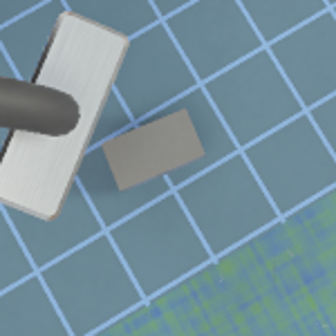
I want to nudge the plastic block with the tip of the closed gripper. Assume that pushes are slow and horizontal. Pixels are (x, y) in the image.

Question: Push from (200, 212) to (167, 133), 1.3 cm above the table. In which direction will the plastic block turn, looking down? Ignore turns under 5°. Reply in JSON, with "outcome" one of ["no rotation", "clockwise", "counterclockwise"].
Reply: {"outcome": "counterclockwise"}
